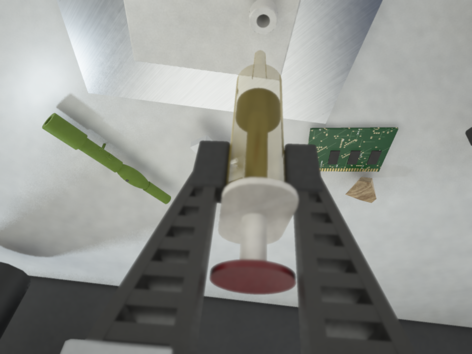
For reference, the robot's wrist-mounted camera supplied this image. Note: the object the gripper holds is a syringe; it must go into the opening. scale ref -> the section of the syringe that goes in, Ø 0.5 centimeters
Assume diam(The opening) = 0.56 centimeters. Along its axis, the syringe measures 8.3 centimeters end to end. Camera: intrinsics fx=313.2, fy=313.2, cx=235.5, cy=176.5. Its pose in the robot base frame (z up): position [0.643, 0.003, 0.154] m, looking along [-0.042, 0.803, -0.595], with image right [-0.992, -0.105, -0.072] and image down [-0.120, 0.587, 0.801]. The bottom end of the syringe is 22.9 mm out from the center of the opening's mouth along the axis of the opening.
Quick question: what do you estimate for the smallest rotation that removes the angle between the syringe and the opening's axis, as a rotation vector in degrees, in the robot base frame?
[1, 0, 0]
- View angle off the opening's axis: 26.9 degrees
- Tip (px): [260, 55]
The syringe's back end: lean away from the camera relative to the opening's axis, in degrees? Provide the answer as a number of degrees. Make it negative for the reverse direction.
0.8
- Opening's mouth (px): [263, 21]
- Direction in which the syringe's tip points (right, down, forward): [0.06, -0.81, 0.58]
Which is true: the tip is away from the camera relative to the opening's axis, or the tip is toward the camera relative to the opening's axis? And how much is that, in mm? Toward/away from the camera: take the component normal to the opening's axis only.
Away, 0.9 mm
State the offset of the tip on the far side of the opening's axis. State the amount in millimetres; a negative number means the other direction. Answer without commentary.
0.9
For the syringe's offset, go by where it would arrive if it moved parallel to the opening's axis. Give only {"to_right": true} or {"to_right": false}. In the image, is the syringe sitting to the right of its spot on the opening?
{"to_right": false}
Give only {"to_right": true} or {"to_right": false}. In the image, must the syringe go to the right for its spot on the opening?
{"to_right": true}
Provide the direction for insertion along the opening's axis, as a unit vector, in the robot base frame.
[0.00, 0.00, -1.00]
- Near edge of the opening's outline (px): [263, 14]
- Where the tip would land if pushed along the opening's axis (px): [261, 23]
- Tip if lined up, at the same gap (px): [261, 52]
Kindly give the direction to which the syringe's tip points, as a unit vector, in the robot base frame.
[0.01, -0.01, -1.00]
